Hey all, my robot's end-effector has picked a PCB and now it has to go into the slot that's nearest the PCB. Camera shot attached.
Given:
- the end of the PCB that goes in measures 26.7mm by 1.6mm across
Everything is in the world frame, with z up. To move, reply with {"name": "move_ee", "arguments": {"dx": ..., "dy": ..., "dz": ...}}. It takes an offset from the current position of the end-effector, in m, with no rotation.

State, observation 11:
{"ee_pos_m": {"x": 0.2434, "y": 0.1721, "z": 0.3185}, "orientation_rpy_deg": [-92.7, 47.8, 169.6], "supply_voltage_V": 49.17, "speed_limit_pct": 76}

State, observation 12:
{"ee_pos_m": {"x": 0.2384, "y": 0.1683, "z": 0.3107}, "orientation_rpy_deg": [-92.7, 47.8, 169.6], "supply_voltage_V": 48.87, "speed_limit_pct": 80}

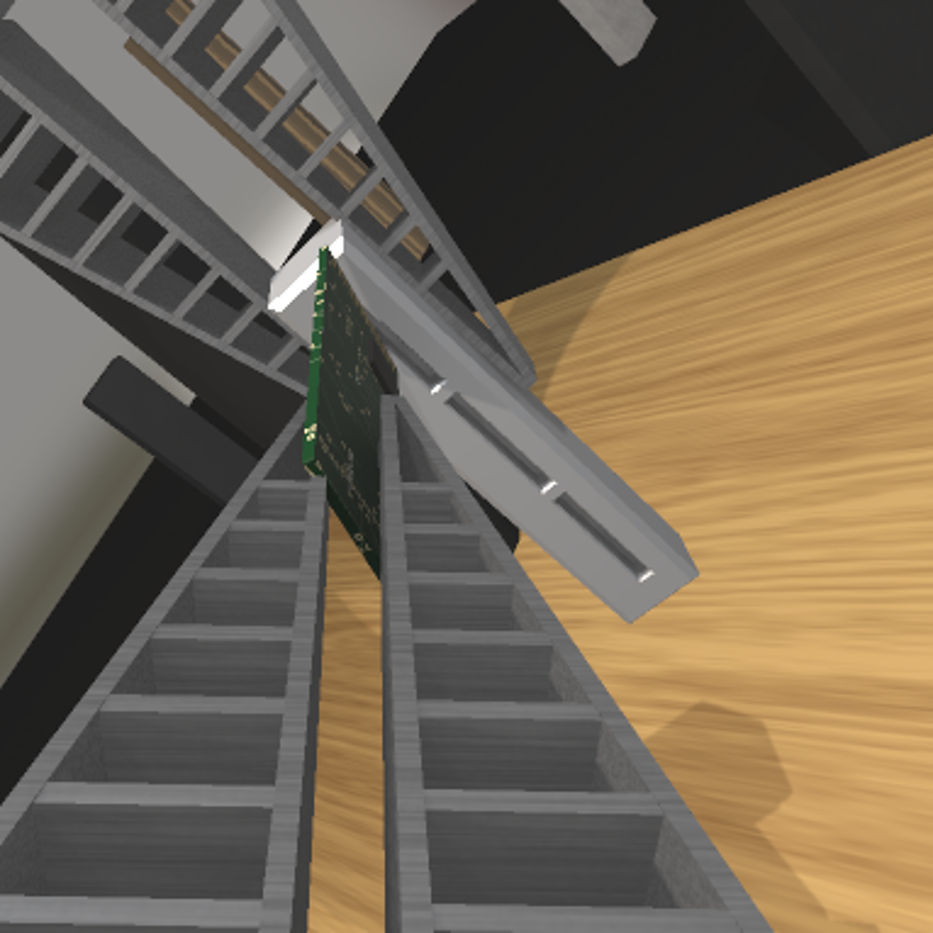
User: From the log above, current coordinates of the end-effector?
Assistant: {"x": 0.2384, "y": 0.1683, "z": 0.3107}
